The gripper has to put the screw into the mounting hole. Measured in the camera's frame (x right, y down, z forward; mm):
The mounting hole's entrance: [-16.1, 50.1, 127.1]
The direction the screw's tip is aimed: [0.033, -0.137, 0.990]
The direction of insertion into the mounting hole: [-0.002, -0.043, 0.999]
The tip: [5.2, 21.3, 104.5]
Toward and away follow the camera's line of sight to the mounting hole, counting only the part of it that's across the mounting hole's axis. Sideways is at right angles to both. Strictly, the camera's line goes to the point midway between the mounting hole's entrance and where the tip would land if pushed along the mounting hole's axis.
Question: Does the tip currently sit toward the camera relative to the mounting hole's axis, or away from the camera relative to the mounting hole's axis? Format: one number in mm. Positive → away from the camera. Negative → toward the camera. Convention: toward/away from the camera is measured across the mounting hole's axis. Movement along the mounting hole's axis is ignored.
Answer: -32.2
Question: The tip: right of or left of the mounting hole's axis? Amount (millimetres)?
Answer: Right, 17.3 mm
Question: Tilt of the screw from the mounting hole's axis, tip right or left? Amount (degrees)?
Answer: Right, 1°
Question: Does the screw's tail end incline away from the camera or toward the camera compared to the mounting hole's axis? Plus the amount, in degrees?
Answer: Away, 6°
